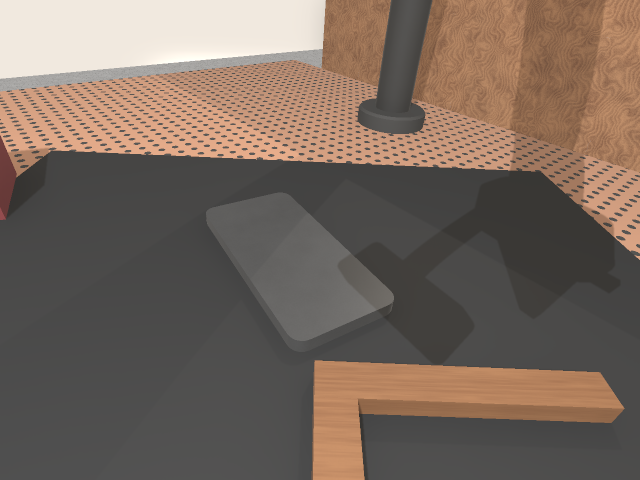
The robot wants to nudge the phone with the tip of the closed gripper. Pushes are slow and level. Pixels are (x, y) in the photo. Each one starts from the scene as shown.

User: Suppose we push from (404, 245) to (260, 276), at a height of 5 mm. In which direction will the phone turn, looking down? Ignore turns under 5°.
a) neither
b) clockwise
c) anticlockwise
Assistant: b

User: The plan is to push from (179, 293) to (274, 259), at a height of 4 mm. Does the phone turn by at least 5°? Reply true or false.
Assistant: false

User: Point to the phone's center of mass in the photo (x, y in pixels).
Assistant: (288, 254)

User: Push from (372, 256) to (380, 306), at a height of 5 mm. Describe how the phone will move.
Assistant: It slides, and turns clockwise by about 10° (seen from above).

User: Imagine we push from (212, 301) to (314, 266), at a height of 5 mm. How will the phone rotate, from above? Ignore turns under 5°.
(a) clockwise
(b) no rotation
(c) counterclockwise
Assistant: c

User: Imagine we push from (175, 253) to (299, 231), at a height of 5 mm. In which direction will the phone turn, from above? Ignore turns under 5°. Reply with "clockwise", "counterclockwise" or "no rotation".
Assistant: clockwise

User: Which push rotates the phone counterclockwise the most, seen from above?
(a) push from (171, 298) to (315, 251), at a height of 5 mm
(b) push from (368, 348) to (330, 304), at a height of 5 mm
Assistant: (a)
